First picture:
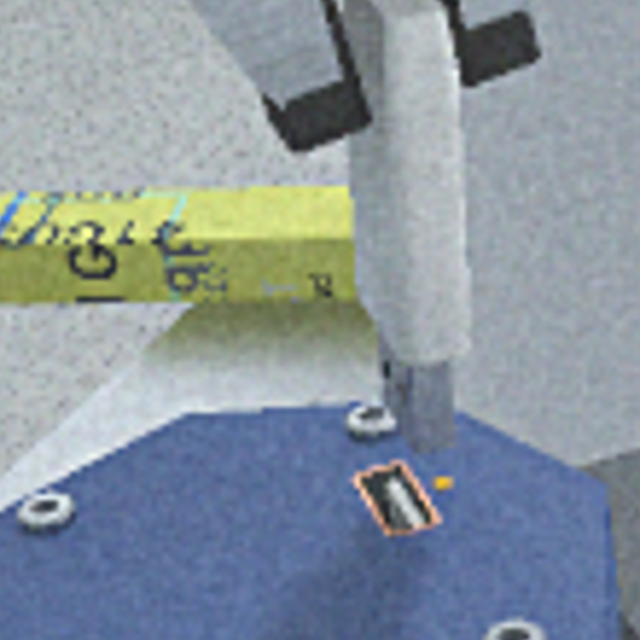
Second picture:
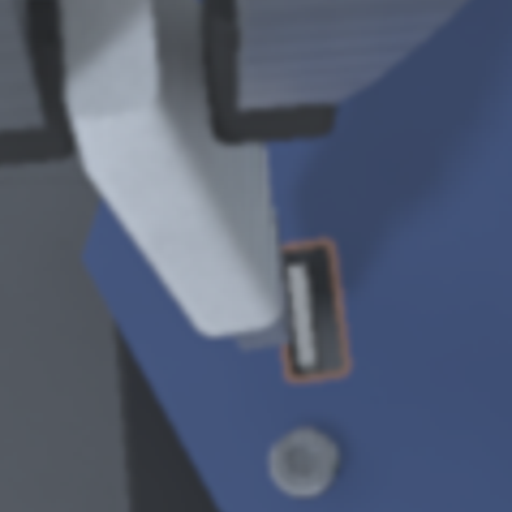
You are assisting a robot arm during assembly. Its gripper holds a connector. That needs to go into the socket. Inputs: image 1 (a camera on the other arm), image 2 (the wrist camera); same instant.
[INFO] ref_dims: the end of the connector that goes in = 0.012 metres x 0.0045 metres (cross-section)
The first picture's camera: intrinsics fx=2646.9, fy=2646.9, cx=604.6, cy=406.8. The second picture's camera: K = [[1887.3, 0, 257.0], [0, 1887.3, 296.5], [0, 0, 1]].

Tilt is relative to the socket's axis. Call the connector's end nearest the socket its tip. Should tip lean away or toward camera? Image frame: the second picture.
away

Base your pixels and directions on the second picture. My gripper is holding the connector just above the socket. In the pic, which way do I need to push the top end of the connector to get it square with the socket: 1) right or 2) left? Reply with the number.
1

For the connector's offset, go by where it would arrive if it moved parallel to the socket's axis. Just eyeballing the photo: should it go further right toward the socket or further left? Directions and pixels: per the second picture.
It should go further right.

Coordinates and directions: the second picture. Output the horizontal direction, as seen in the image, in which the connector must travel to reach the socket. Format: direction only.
right

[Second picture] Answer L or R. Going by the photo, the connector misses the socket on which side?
L
